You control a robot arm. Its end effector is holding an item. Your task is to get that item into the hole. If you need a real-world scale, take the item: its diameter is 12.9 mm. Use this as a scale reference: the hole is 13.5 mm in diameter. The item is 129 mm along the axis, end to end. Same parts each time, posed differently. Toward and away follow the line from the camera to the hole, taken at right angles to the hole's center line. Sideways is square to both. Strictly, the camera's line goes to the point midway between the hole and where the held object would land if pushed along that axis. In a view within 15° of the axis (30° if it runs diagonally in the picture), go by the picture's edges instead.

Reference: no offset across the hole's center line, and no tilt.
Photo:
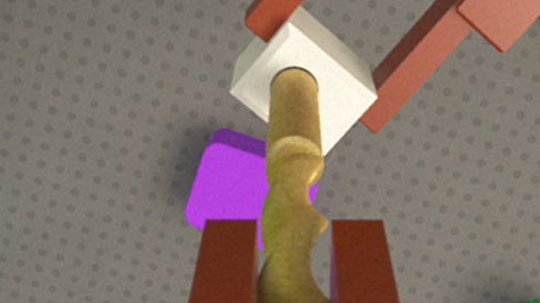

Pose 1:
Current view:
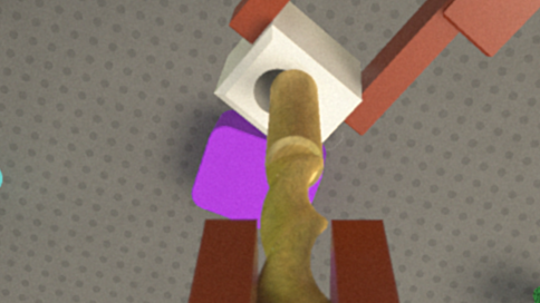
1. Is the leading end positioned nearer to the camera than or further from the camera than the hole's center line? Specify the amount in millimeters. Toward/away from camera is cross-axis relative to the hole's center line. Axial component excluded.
nearer, 1 mm
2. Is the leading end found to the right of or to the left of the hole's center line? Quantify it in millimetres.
right, 4 mm
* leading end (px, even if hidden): (294, 91)
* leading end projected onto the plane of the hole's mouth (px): (294, 90)

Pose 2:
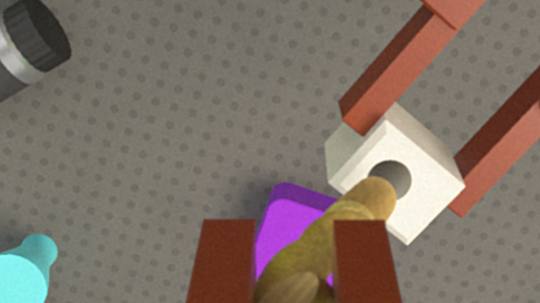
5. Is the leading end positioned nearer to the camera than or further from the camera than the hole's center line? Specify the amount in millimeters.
nearer, 1 mm
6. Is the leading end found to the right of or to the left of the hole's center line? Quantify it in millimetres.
left, 5 mm
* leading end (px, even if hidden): (374, 199)
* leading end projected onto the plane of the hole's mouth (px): (370, 181)

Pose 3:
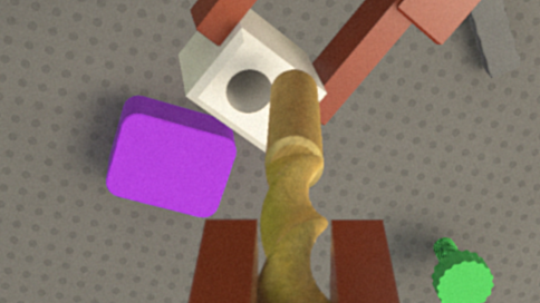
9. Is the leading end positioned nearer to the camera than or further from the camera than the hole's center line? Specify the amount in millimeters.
nearer, 1 mm
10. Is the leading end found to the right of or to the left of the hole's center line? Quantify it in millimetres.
right, 12 mm
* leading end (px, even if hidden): (294, 91)
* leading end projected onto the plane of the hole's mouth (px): (286, 73)

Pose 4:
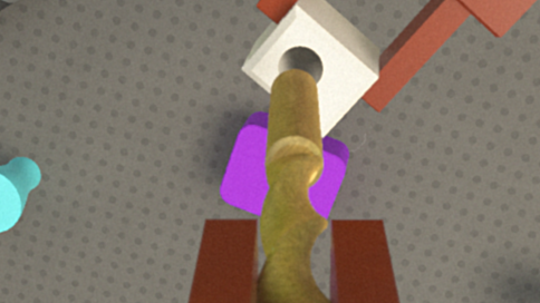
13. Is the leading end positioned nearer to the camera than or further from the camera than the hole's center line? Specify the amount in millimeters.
0 mm
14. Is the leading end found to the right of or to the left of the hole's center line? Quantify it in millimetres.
0 mm
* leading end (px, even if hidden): (294, 91)
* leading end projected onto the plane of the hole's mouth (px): (300, 69)

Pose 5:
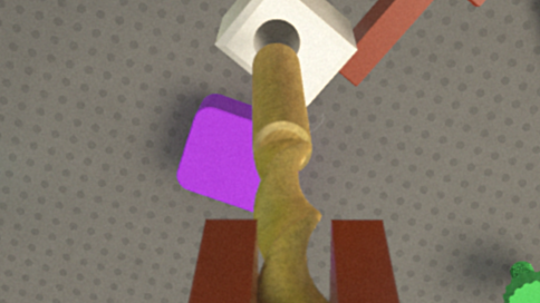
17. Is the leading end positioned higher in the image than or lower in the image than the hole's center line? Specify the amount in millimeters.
lower, 2 mm
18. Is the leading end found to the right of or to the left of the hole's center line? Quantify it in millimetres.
0 mm
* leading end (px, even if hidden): (276, 65)
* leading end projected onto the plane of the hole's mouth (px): (277, 48)

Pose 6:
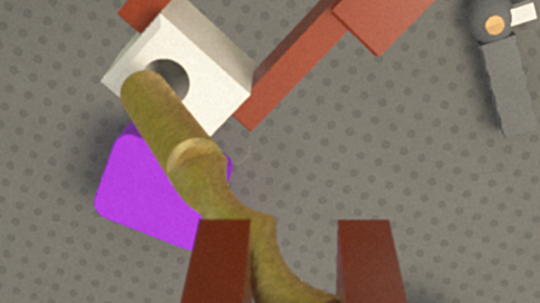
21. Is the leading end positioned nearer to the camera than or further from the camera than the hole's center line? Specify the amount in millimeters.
further, 3 mm
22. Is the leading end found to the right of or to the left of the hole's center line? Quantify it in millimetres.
left, 4 mm
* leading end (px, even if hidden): (143, 92)
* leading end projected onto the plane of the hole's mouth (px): (147, 84)

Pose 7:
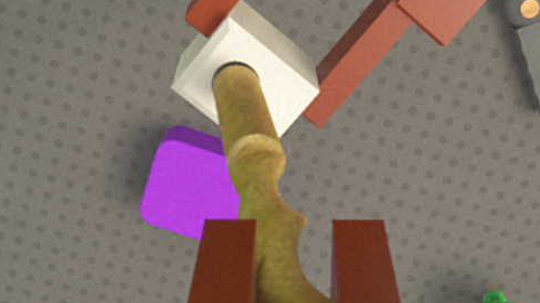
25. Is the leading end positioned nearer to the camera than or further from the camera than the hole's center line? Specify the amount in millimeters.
0 mm
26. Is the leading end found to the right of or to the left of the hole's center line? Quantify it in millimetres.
0 mm
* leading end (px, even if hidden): (236, 87)
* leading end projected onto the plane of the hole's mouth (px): (236, 84)
